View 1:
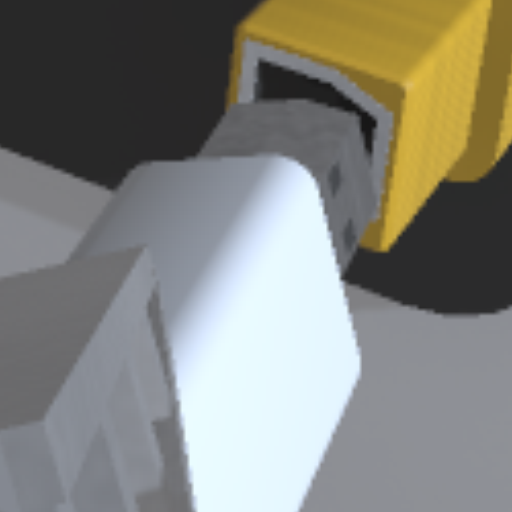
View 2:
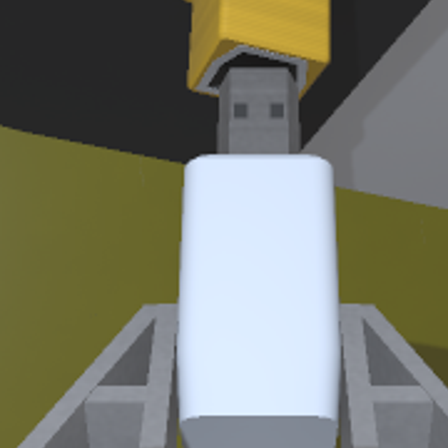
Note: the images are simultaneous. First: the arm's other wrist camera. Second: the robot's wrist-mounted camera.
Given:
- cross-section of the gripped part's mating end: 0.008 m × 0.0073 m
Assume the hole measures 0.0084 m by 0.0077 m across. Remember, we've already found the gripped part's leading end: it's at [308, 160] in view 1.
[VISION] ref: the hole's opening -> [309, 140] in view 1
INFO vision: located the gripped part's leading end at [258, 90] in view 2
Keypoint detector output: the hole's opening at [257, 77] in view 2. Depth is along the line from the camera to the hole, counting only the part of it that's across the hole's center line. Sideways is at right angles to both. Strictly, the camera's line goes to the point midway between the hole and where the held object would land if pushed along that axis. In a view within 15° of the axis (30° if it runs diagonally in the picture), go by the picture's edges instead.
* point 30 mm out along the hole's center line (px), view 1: [46, 431]
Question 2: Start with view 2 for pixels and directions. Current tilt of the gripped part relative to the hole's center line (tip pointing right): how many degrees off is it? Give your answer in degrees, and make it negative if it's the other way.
-1
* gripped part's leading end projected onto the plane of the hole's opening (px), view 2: [259, 72]
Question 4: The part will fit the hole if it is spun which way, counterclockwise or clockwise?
clockwise
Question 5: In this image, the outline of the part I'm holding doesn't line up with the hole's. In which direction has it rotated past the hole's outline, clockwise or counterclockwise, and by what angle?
Counterclockwise, 21°.
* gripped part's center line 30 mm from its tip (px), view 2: [258, 354]
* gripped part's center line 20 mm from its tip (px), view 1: [195, 358]
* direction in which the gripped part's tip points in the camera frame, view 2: [0.00, -0.84, 0.55]
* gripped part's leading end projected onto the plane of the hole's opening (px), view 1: [322, 144]
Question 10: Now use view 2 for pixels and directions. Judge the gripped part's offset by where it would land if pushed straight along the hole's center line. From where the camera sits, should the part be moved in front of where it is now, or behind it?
behind
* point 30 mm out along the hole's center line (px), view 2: [247, 353]
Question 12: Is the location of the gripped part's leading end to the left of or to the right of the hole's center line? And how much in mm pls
right, 0.2 mm
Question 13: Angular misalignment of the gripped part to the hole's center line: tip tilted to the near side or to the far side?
far side
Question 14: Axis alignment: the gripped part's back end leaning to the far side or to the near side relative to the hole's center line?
near side
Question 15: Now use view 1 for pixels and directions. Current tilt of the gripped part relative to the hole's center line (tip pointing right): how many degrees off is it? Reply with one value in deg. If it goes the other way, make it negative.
-6
